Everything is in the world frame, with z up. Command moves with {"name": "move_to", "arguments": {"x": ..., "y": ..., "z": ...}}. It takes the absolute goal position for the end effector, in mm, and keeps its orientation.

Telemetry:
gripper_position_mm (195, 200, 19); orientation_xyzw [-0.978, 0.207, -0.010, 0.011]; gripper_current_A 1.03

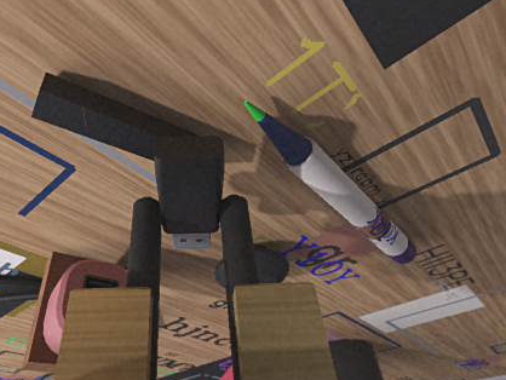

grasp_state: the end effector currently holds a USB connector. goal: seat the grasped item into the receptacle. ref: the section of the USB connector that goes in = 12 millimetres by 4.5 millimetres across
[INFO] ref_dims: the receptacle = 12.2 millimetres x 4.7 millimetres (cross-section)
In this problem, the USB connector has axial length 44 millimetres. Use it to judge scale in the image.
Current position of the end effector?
(195, 200, 19)
